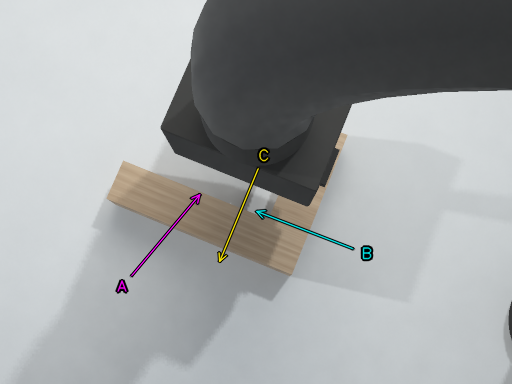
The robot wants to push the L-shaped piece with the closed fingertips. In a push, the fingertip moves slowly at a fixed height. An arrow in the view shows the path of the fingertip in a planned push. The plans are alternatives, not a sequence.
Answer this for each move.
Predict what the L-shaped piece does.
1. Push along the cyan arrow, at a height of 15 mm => It slides along with almost no turn.
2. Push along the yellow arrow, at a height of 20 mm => It slides along with almost no turn.
